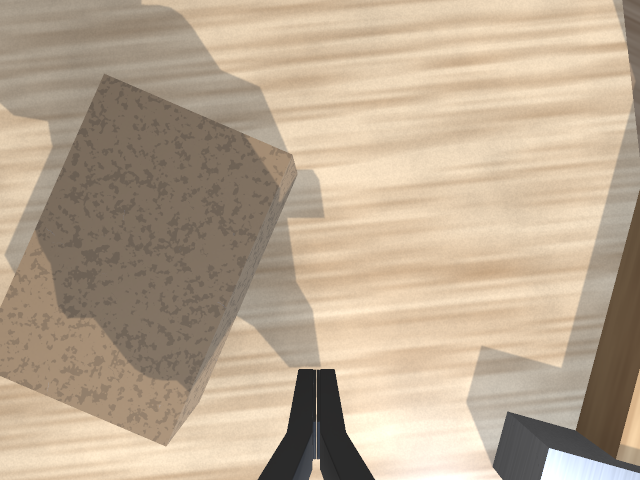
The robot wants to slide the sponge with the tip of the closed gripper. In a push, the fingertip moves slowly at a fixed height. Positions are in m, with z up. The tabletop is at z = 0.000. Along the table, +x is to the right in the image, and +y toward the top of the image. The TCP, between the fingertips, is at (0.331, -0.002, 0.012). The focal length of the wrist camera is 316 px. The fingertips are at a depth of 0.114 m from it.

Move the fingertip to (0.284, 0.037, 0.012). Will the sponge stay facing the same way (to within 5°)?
Yes.
